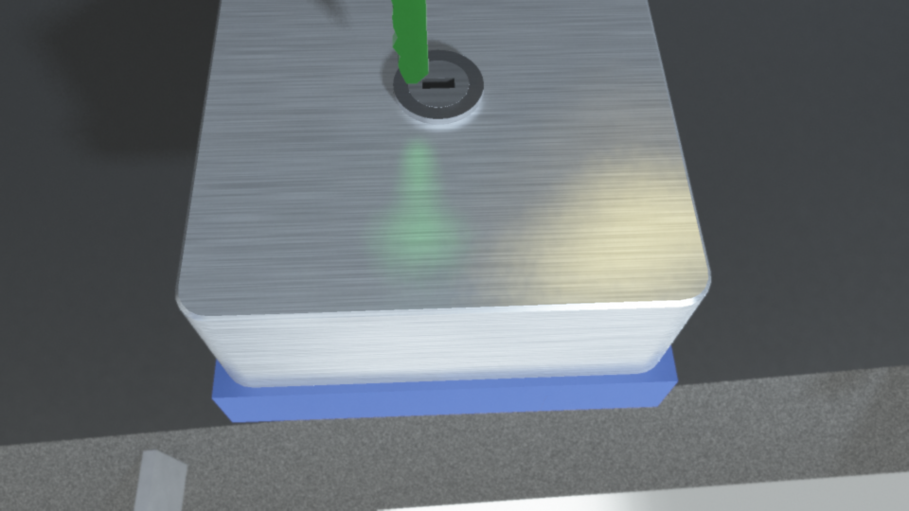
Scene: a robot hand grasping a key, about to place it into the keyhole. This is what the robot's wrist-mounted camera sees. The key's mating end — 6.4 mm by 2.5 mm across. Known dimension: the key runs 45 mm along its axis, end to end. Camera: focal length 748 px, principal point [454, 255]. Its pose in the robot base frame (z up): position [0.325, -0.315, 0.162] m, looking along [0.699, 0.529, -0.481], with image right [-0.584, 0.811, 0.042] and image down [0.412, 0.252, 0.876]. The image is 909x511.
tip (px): [411, 78]
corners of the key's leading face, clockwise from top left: [406, 72], [416, 72], [416, 83], [406, 83]
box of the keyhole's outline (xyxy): [422, 78, 455, 89]
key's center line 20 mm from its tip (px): [406, 3]
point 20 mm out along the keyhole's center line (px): [437, 7]
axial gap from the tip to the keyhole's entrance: 8 mm
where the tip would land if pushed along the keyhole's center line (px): [413, 105]

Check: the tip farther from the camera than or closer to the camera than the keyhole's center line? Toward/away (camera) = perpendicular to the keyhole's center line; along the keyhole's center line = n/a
closer

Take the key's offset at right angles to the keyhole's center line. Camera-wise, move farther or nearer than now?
Farther

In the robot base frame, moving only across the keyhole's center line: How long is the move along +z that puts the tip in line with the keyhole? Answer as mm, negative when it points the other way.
-6

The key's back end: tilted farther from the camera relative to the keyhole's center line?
no

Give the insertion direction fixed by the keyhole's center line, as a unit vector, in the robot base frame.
[0.82, 0.58, 0.00]

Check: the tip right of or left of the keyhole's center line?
left

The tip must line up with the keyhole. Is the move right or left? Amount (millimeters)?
right, 5 mm

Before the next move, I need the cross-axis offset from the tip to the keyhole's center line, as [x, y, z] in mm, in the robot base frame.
[-3.0, 4.2, -5.5]

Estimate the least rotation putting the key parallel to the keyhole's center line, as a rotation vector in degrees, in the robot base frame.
[3, -4, 0]

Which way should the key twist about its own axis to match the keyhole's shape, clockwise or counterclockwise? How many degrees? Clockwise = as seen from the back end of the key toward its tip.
counterclockwise, 2 deg
